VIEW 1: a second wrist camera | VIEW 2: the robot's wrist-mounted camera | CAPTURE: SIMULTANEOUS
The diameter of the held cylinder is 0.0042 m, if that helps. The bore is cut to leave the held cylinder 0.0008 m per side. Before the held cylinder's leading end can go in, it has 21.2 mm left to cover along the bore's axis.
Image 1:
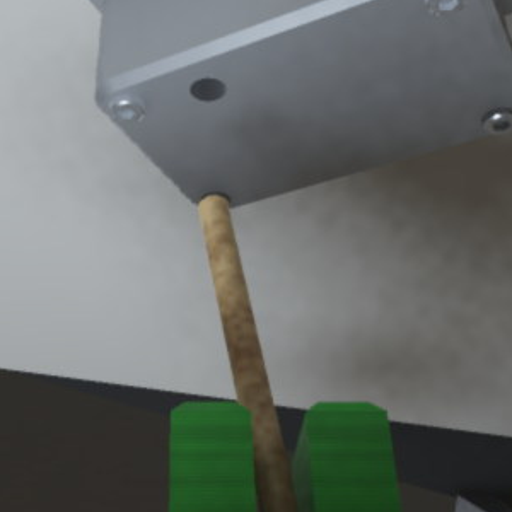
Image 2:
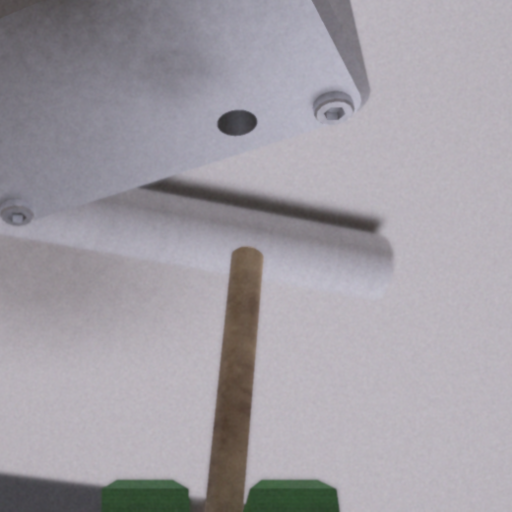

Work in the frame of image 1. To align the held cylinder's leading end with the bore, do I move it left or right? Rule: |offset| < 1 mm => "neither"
neither
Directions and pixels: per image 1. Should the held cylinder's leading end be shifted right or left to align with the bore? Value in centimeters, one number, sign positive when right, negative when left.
0.0
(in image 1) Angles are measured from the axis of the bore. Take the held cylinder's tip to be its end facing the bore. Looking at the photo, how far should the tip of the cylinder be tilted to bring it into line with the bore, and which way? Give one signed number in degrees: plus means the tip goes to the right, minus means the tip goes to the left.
9°
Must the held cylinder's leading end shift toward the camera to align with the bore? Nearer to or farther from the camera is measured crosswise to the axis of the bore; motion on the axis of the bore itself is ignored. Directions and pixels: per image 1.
No
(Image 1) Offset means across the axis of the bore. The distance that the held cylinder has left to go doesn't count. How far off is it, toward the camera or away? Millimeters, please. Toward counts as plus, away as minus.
+1 mm
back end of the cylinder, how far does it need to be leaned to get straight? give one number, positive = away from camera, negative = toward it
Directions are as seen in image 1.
+2°
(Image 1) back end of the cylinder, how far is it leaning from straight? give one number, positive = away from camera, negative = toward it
-2°
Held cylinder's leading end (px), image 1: (211, 200)
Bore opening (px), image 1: (208, 89)
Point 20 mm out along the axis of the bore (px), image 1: (210, 196)
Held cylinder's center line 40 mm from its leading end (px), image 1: (275, 493)
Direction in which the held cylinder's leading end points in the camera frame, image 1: [-0.16, -0.73, 0.66]
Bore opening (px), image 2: (237, 123)
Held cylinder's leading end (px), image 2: (247, 251)
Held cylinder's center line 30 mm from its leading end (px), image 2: (226, 483)
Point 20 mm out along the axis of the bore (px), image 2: (249, 240)
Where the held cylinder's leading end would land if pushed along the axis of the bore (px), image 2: (235, 126)
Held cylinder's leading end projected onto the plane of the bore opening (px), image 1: (209, 86)
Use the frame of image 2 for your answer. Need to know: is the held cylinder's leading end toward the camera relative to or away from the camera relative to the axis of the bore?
Away
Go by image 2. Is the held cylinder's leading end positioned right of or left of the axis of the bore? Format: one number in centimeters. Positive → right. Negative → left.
0.0
